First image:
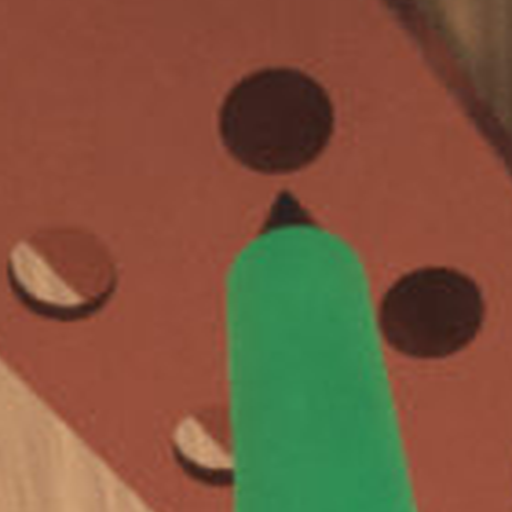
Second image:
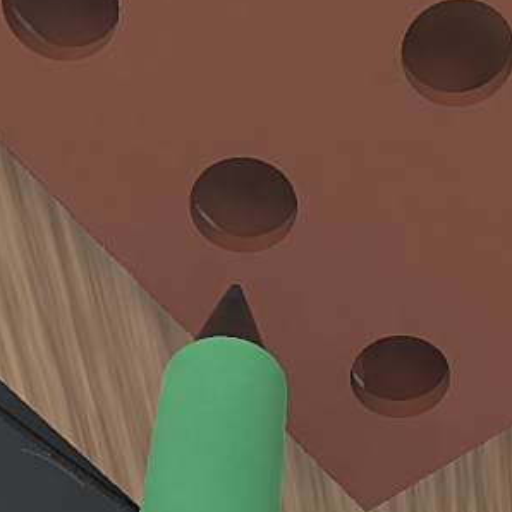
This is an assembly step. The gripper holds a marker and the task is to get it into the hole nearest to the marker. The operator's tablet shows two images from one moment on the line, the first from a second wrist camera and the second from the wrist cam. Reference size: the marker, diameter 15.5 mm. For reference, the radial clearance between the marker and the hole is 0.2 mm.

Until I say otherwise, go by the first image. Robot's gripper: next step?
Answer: It's lined up and straight, so push it straight in.
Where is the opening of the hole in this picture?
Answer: (276, 121)
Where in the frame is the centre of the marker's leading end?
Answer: (284, 195)
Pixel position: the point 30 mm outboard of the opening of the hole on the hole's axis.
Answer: (289, 218)
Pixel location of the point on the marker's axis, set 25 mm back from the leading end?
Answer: (296, 293)
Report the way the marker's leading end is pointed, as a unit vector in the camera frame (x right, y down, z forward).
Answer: [0.00, -0.50, 0.87]
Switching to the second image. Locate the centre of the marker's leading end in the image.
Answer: (235, 288)
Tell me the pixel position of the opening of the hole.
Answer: (243, 206)
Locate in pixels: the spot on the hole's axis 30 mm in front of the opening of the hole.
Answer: (231, 313)
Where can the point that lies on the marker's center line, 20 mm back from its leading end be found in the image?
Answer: (226, 371)
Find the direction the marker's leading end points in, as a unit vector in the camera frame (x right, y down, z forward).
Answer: [0.00, -0.59, 0.81]
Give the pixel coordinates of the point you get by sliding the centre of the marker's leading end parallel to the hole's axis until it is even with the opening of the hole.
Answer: (244, 206)
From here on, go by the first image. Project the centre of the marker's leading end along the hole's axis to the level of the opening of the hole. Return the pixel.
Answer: (275, 121)
